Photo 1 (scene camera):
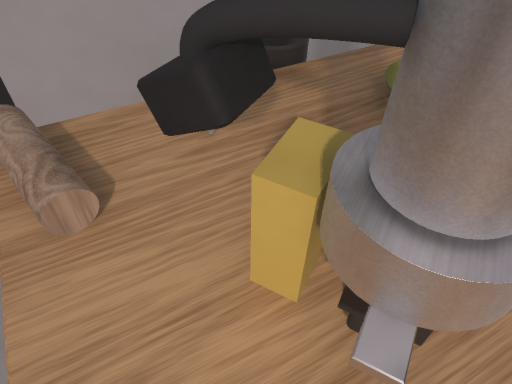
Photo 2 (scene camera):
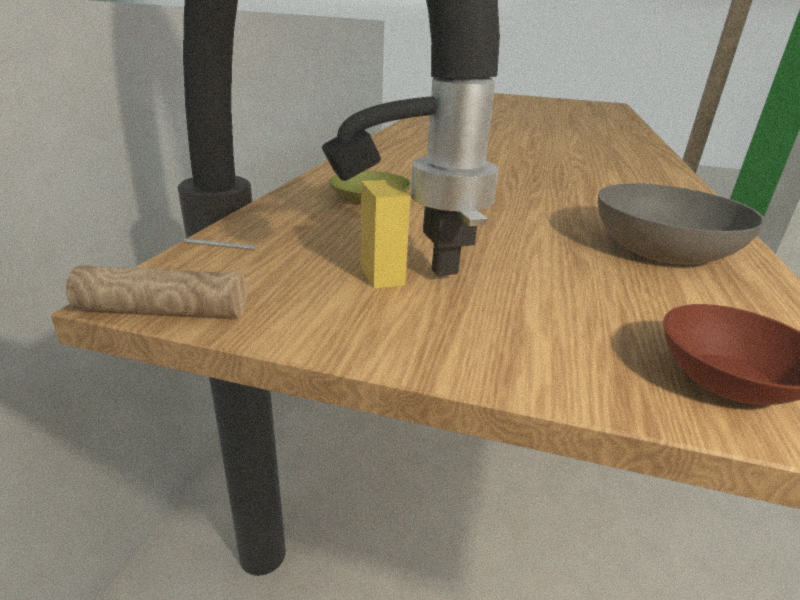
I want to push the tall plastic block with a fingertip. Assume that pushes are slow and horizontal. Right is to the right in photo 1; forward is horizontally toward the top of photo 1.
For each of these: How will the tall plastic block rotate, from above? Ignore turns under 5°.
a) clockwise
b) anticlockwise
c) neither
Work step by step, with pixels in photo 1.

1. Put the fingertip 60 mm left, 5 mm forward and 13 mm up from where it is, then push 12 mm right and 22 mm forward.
Center of mass: (297, 214)
Path: (256, 302) to (277, 266)
The line of the push goes through the center of mass.
That leaves almost no lever to turn it.
Answer: c
